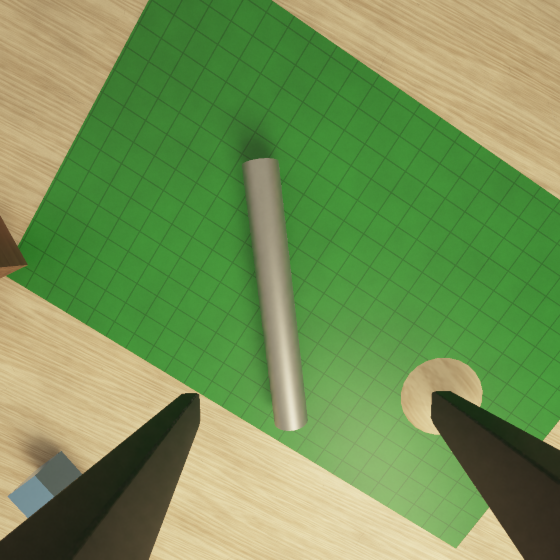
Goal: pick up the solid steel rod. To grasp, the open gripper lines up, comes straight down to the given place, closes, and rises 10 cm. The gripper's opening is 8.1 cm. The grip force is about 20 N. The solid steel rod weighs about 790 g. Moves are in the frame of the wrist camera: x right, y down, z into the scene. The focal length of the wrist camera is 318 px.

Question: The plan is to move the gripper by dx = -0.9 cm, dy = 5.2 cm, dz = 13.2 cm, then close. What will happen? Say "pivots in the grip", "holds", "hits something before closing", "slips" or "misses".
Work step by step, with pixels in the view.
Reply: Open fingertips: [231, 406] and [337, 405]
Their height above the table: 1.3 cm
Way in: clear.
The fingers overlap it by 1.3 cm from their tips.
Width at the pads: 2.6 cm
Once gripped, the pads press on it about 5° from head-on.
Weight: about 790 g
Center of mass: [276, 298], 8.4 cm horizontally from the middle of where it's gripped
That's more twist than the pads can resist.
Answer: pivots in the grip

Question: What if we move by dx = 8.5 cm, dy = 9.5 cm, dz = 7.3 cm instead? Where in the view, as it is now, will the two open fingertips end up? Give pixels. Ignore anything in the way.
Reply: [377, 520] and [517, 519]

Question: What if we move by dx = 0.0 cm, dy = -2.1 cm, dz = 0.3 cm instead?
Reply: [202, 345] and [426, 342]

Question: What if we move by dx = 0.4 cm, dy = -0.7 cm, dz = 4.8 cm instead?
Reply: [232, 354] and [394, 353]
